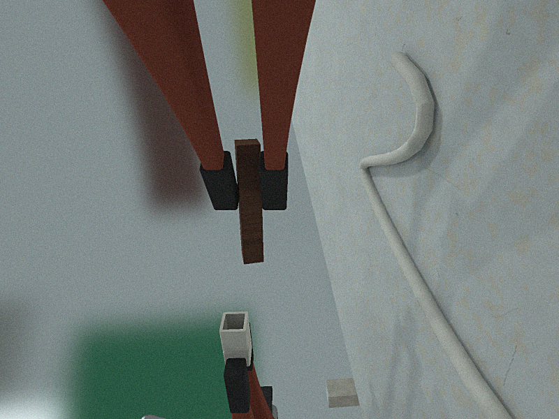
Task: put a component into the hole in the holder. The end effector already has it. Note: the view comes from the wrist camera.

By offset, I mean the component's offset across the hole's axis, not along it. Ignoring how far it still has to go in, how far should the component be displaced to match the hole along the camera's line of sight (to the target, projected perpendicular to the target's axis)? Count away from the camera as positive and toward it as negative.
-6.9 mm
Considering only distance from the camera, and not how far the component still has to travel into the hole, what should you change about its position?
Move it closer to the camera
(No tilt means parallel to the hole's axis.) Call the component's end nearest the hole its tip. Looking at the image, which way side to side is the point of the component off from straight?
Left
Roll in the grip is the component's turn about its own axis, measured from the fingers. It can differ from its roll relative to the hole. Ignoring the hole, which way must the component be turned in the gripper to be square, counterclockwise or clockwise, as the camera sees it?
It must be turned clockwise in the gripper.
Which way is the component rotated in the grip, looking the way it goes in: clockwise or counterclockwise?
counterclockwise
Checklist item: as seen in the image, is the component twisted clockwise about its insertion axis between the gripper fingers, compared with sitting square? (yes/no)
No
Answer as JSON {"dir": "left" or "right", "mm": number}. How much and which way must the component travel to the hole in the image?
{"dir": "left", "mm": 11.2}
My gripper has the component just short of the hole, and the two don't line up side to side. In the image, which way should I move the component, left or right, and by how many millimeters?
Left, 11.2 mm
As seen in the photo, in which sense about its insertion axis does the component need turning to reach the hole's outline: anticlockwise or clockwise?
clockwise
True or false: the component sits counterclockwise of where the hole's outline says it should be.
True.
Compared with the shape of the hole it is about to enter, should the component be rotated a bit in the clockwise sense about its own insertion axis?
Yes
